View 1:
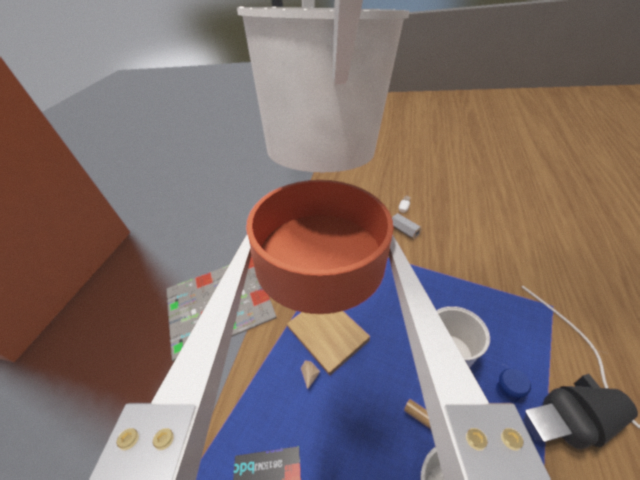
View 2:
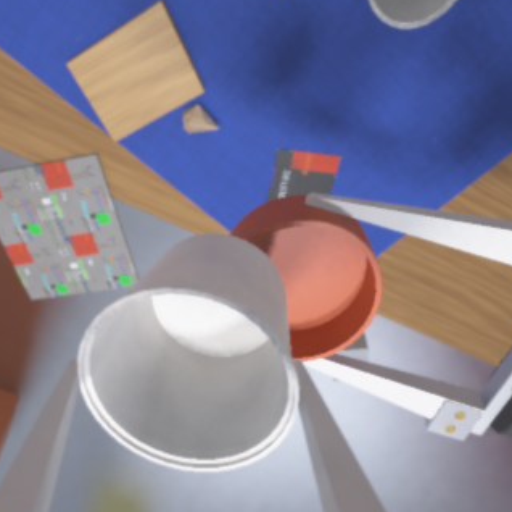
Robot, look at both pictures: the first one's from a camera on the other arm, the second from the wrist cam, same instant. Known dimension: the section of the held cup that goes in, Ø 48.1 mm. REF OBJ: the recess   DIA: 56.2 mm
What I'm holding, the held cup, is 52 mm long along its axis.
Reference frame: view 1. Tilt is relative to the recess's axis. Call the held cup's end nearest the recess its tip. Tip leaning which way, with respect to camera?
Toward the camera.
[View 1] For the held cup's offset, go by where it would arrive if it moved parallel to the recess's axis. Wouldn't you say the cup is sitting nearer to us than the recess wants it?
No
